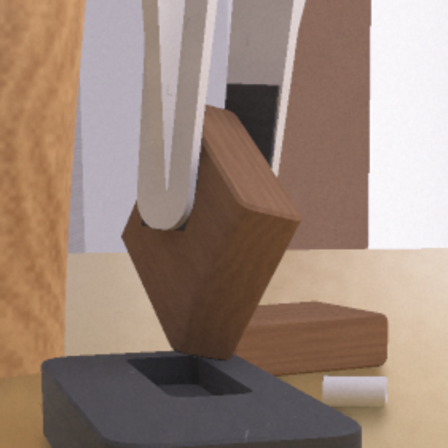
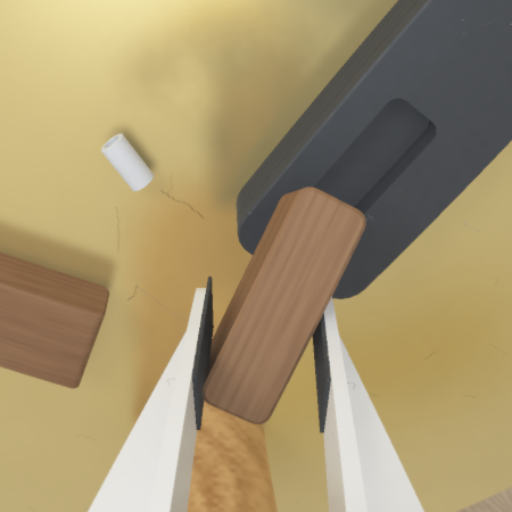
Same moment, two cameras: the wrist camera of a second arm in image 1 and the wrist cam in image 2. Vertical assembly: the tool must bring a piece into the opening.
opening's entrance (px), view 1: [184, 374]
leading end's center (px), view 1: [172, 296]
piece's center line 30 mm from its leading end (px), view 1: [227, 177]
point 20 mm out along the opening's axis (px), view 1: [183, 273]
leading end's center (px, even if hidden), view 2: [269, 286]
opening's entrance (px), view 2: [355, 182]
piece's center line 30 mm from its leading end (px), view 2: [281, 305]
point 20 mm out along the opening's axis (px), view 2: [373, 226]
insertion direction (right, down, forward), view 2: [-0.06, -0.60, 0.80]
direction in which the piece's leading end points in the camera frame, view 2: [-0.06, -0.08, 1.00]
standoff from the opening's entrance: 12.2 mm
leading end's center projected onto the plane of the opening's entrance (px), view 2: [266, 257]
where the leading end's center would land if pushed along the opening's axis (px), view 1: [173, 351]
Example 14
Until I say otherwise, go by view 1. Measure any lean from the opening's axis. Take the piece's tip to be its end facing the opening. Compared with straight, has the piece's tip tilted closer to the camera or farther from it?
Farther from the camera.
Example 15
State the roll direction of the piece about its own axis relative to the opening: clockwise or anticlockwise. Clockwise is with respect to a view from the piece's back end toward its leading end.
anticlockwise
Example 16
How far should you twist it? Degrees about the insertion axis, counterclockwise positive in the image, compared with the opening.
-8
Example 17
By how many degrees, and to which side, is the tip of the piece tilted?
23° to the left
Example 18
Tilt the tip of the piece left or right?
Right
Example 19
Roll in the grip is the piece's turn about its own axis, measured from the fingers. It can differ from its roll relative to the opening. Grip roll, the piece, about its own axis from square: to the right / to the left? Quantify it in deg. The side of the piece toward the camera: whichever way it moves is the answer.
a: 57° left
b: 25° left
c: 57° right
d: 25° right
b
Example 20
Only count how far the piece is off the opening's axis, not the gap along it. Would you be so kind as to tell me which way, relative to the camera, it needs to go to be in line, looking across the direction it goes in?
Toward the camera
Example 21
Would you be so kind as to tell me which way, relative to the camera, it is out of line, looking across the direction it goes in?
Away from the camera
